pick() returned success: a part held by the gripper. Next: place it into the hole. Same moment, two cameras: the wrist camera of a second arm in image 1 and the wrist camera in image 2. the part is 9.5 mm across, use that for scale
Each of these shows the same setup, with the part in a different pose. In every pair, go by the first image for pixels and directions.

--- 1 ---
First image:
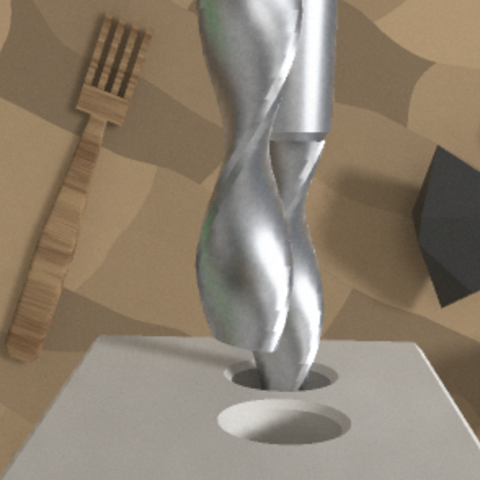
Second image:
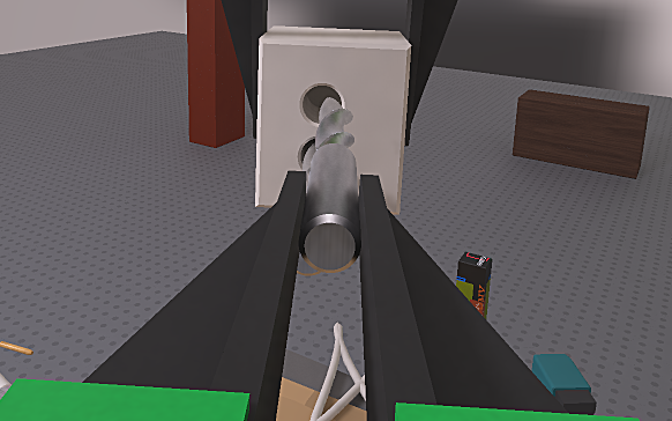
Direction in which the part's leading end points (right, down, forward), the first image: [-0.02, 0.96, 0.29]
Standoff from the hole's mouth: 8 mm

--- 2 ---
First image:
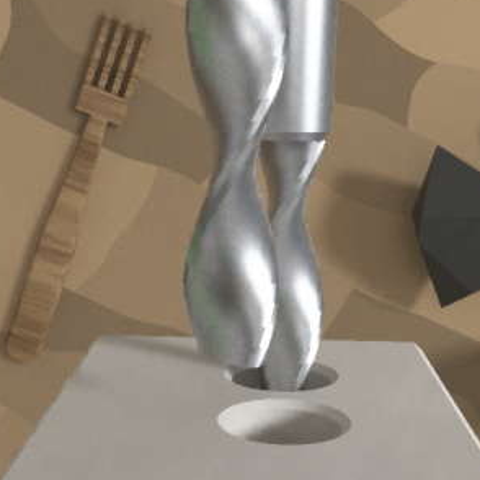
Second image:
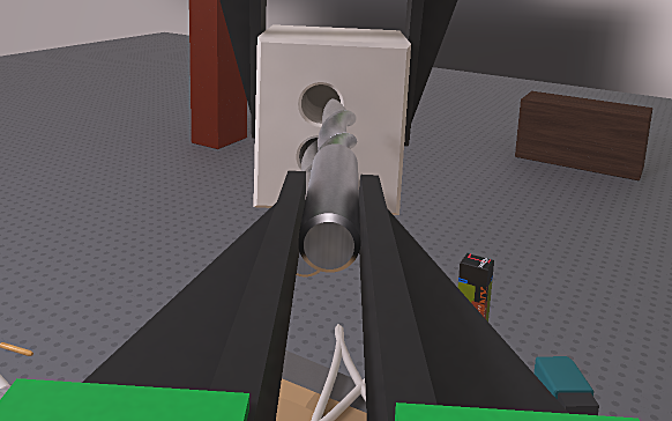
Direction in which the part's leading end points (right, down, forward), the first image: [-0.03, 0.95, 0.30]
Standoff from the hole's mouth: 7 mm

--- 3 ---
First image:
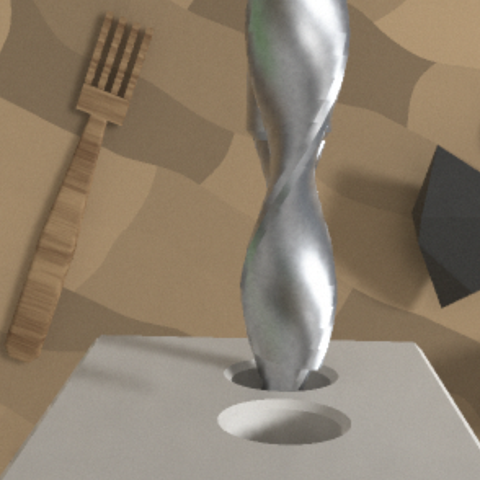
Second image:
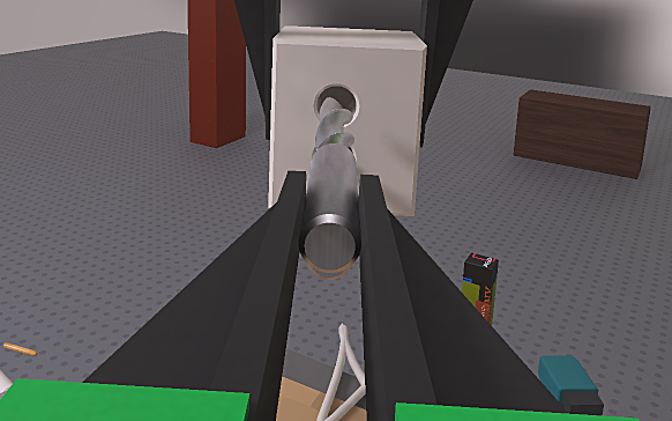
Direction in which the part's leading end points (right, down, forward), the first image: [-0.02, 0.96, 0.29]
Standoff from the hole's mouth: 7 mm

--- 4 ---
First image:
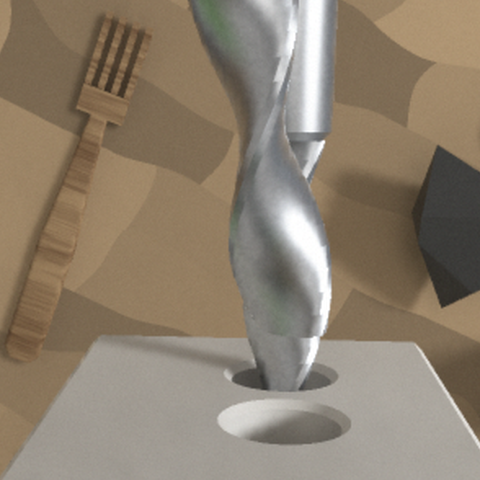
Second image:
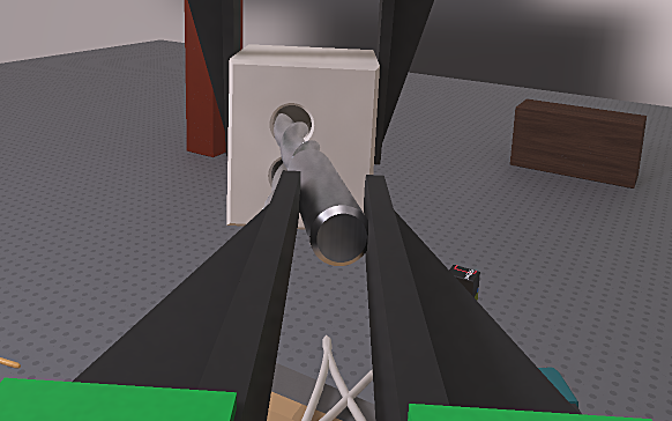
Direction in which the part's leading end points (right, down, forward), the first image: [0.15, 0.93, 0.34]
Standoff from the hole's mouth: 10 mm

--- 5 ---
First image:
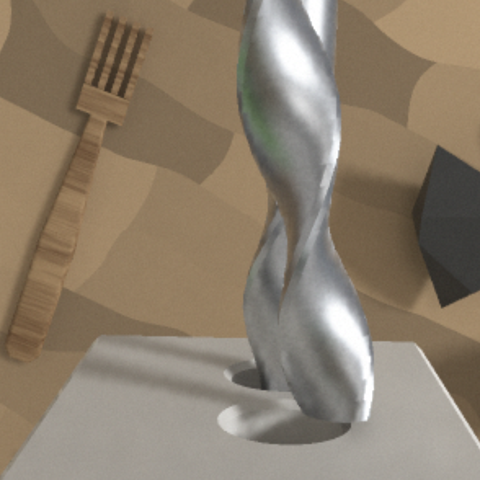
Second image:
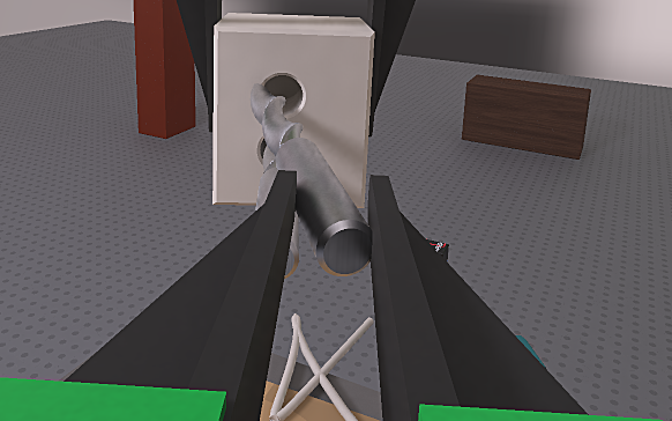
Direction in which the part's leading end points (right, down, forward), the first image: [0.16, 0.95, 0.25]
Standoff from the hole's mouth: 1 mm
